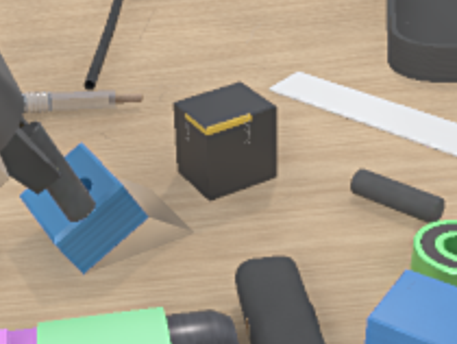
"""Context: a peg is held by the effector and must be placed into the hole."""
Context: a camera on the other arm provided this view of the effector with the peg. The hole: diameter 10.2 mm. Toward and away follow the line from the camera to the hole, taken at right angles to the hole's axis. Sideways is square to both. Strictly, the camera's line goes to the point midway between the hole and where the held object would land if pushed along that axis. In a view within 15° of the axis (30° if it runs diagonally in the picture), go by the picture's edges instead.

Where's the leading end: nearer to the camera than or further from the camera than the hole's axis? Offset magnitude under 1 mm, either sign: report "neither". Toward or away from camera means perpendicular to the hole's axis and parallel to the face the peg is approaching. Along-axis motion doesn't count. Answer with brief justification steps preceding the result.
Leading end at [82, 212], hole at [79, 189]
Gap along the axis ≈ 12.3 mm
Pushed straight in, it lands at [102, 235]
Its miss has a component of 50.1 px nearer to the camera
Scale that way ≈ 1.96 px/mm
Offset = 50.1 / 1.96 = 25.6 mm
Answer: Nearer
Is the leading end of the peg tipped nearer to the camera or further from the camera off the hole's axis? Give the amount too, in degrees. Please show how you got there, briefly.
Leading end at [82, 212]
30 mm back along its center line: [28, 136]
If it were straight, that would be at [28, 150]
The difference has a component of 13.6 px further from the camera
At about 1.94 px/mm, that's 13.6 / 1.94 = 7.0 mm
Its back end leans asin(7.0 / 30) = 13° that way, so its leading end points nearer to the camera
Answer: 13° nearer
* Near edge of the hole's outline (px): [85, 196]
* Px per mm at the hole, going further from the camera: 1.8
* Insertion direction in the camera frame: [0.49, 0.61, 0.62]
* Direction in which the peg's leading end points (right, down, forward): [0.51, 0.76, 0.42]
